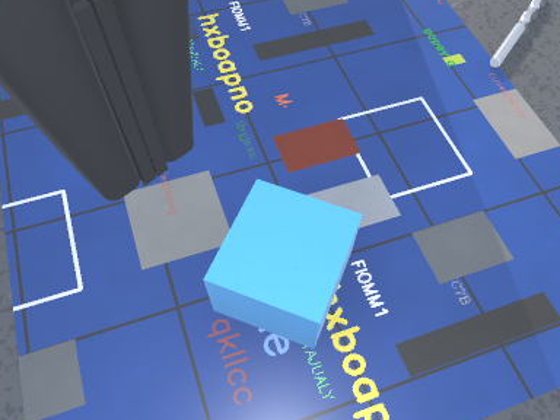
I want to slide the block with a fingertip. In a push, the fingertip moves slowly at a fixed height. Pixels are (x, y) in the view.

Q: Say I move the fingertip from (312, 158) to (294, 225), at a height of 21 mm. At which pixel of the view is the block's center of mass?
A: (285, 264)

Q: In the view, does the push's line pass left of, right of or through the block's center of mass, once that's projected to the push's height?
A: Through it

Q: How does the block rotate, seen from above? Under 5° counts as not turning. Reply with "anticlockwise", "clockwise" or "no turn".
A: no turn
